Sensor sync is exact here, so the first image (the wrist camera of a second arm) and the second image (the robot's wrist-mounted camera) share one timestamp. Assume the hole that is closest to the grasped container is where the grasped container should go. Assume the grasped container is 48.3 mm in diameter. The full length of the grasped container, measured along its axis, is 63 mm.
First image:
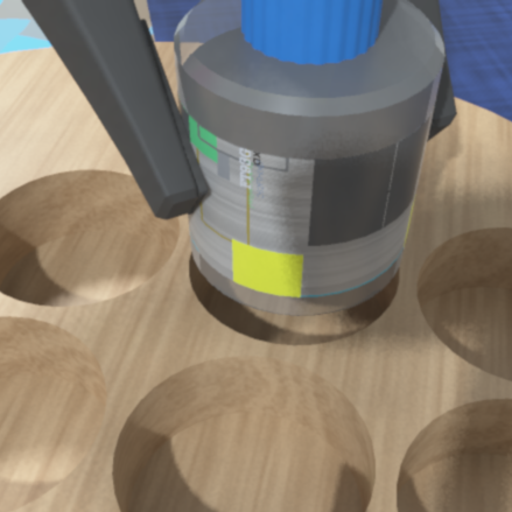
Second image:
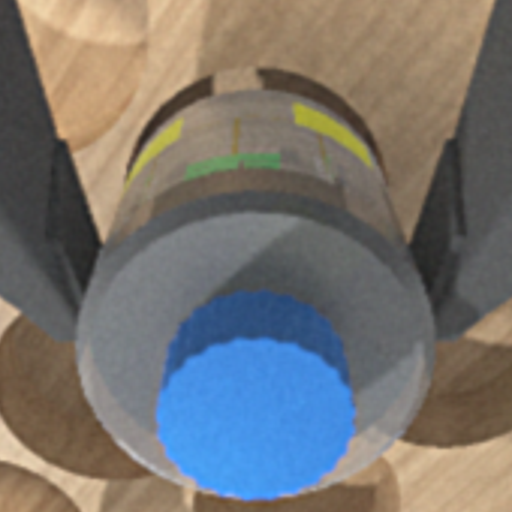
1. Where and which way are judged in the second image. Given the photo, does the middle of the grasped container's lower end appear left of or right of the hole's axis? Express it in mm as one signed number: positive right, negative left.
0.0

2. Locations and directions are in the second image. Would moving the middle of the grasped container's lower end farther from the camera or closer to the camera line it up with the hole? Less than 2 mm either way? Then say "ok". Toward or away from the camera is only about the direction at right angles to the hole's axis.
ok
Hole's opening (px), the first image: [294, 264]
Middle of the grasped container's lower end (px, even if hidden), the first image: [296, 244]
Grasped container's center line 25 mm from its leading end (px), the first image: [302, 151]
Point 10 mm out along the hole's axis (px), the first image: [296, 232]
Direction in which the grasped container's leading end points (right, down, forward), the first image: [-0.02, 0.64, 0.77]
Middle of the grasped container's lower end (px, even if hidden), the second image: [255, 222]
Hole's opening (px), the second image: [256, 205]
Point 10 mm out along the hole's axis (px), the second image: [256, 226]
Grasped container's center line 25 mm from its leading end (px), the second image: [255, 284]
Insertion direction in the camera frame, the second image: [0.00, -0.57, 0.82]
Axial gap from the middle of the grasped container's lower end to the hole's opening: 7.1 mm
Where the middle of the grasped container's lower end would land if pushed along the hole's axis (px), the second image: [256, 208]
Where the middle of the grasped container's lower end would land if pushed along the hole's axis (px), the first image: [295, 266]
